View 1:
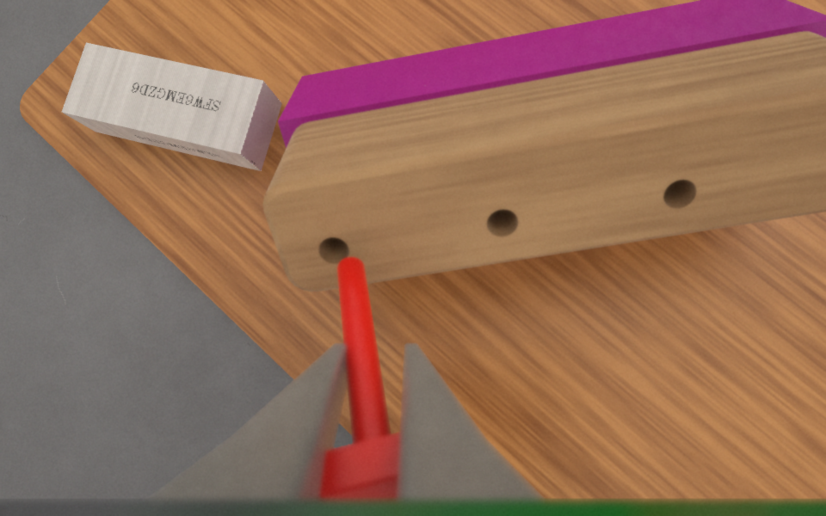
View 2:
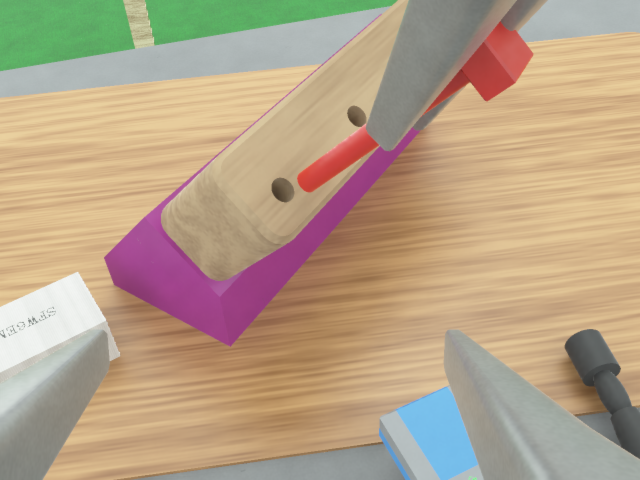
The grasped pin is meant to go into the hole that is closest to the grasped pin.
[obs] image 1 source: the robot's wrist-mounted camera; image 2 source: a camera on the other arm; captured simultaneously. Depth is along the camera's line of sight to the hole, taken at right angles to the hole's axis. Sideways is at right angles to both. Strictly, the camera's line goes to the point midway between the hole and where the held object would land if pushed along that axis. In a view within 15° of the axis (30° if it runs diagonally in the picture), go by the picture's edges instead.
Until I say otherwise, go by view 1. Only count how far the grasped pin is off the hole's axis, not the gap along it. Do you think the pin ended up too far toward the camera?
No

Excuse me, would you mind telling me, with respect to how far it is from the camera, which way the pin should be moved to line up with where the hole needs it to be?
Nearer the camera

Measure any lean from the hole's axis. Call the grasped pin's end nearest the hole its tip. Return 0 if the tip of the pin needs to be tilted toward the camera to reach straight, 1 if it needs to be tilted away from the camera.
0

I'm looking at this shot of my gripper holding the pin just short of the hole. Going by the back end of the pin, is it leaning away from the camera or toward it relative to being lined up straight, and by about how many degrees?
Toward the camera, 2°
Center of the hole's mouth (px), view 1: (333, 250)
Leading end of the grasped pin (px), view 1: (350, 268)
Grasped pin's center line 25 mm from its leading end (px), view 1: (359, 336)
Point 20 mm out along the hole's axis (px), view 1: (323, 300)
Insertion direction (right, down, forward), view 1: [0.00, -0.52, 0.85]
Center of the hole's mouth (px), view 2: (282, 189)
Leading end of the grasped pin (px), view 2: (306, 182)
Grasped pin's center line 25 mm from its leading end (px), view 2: (368, 137)
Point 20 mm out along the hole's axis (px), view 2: (322, 160)
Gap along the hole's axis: 5 mm
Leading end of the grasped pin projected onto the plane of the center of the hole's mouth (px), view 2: (297, 188)
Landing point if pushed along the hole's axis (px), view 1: (352, 257)

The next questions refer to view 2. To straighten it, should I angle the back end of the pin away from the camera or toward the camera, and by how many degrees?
Toward the camera, 9 degrees

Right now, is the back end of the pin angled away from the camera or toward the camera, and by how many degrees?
Away from the camera, 9 degrees
